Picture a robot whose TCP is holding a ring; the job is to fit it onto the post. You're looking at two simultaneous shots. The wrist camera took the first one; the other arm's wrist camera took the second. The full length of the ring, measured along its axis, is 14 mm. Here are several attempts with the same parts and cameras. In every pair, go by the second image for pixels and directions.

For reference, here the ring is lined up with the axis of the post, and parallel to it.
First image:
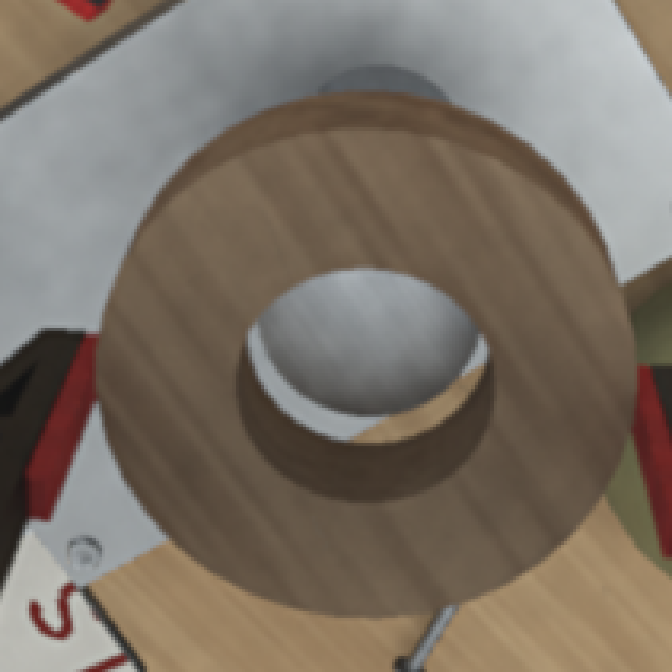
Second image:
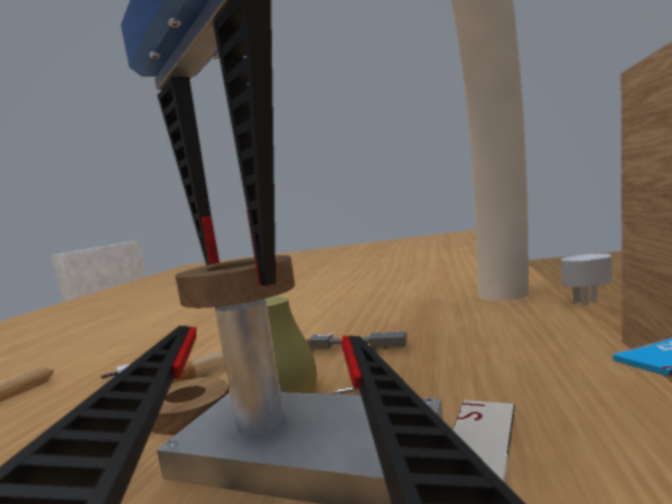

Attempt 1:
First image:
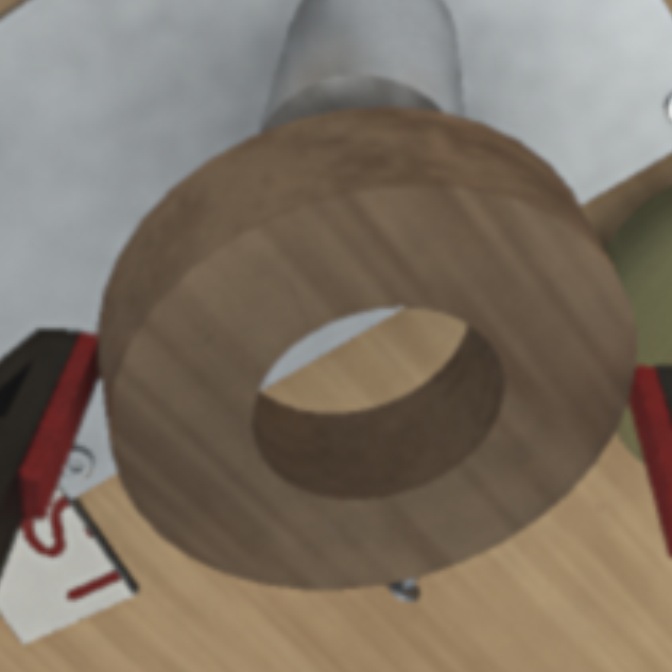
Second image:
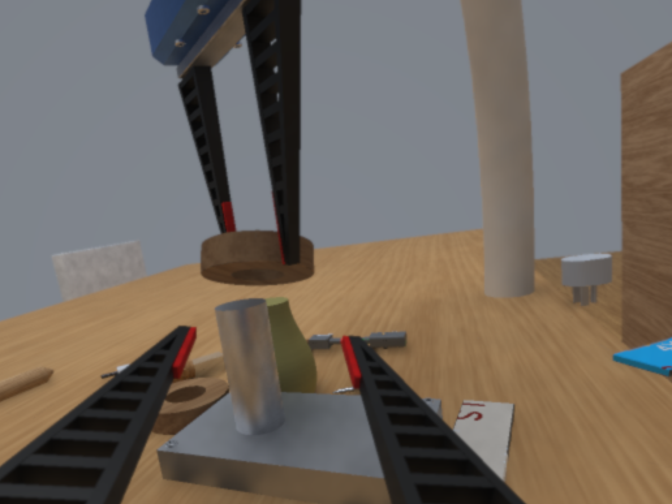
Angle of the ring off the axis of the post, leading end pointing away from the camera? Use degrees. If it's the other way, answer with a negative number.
-20
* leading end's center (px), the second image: (257, 275)
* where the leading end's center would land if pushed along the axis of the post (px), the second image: (261, 298)
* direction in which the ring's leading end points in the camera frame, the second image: [0.02, 0.99, -0.16]
